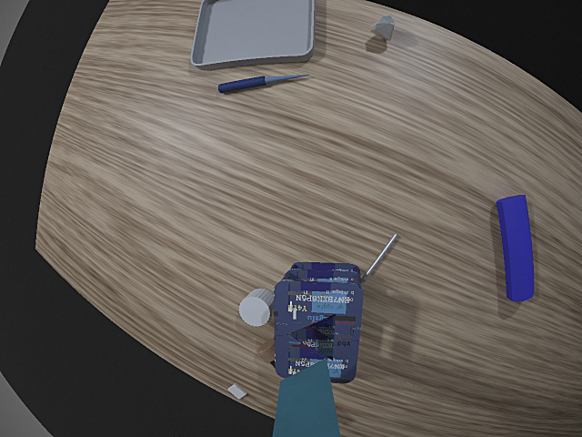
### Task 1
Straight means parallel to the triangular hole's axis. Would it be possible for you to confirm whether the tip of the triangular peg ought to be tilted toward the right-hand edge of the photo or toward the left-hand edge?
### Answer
It ought to be tilted toward the right-hand edge.

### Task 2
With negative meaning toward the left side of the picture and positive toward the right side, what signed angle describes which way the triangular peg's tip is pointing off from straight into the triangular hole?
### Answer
-8.5°

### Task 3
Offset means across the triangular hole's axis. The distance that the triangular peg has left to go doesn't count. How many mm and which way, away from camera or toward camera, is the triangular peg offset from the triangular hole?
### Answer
19 mm away from the camera.

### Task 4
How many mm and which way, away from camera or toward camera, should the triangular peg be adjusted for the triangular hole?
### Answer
19 mm toward the camera.

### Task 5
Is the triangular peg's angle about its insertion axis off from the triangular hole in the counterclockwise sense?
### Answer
Yes.

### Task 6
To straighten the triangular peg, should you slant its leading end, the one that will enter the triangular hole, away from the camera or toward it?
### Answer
toward
